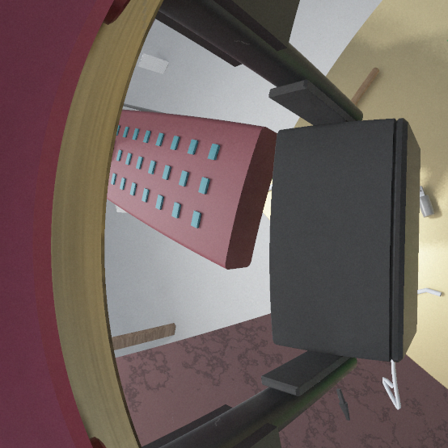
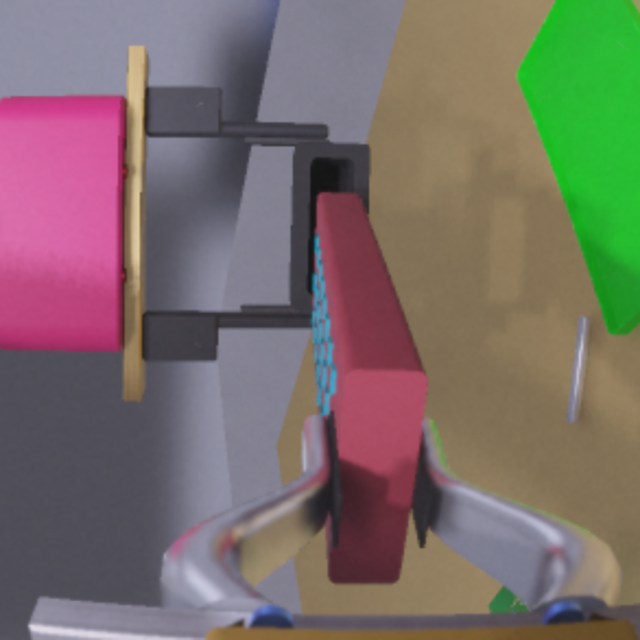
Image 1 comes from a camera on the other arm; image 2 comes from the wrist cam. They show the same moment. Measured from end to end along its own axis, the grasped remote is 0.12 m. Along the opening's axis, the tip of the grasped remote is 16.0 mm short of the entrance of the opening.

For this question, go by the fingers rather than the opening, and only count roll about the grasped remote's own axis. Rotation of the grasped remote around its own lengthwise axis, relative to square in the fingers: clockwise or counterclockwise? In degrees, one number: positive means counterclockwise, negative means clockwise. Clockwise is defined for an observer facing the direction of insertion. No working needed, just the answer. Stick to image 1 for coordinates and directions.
0
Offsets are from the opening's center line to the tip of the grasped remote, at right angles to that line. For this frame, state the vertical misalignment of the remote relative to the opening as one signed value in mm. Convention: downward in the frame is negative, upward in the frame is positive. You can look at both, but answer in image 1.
+11.0 mm
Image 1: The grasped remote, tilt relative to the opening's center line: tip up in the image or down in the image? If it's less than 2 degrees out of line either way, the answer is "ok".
Down
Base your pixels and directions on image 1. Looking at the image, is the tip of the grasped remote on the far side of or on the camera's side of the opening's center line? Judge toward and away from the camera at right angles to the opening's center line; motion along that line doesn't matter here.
Far side
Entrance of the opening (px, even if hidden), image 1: (293, 237)
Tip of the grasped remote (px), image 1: (253, 200)
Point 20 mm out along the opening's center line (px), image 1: (240, 236)
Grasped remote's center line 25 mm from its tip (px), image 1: (204, 183)
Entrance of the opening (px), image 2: (330, 227)
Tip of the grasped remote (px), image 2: (336, 263)
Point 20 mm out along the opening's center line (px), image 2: (335, 227)
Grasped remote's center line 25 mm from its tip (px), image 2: (341, 291)
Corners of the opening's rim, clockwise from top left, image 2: (310, 157), (354, 158), (350, 296), (306, 295)
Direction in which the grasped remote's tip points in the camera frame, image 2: [0.04, -0.37, 0.93]
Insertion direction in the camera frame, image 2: [0.02, -0.11, 0.99]
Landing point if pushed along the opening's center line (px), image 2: (332, 260)
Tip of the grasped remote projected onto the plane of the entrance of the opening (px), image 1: (296, 198)
